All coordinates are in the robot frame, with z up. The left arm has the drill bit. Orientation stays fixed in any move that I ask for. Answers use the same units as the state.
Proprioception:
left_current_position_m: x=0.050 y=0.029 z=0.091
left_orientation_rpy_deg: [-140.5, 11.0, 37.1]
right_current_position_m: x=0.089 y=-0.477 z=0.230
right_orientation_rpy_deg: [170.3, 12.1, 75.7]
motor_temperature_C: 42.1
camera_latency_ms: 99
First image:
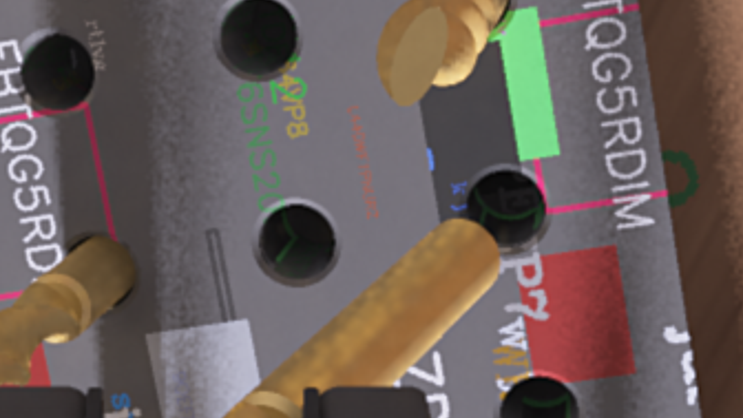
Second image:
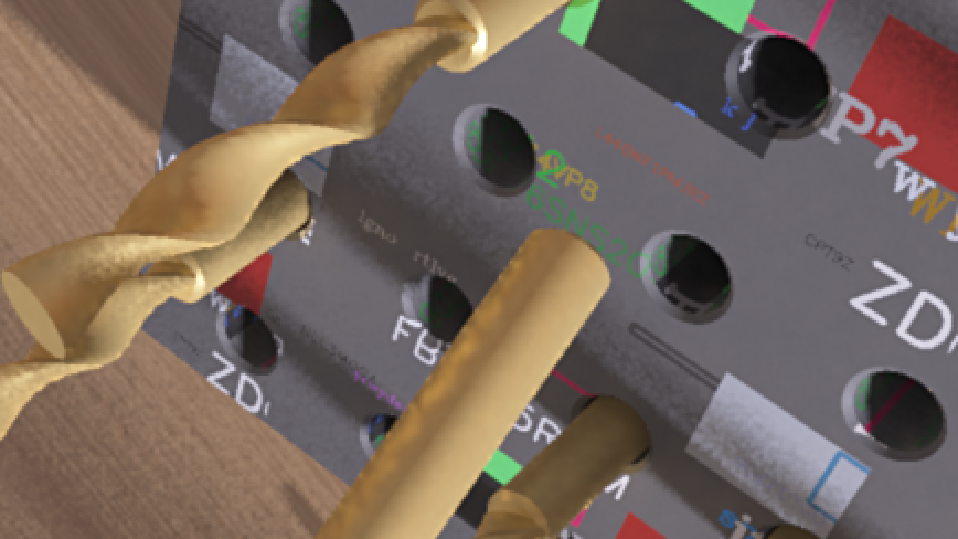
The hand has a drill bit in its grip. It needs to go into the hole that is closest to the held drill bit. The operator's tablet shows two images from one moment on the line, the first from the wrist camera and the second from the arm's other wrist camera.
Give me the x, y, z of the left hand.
x=0.050 y=0.029 z=0.091
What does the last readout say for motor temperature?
42.1 C
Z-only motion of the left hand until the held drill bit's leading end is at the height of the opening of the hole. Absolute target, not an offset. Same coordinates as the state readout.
x=0.050 y=0.029 z=0.064
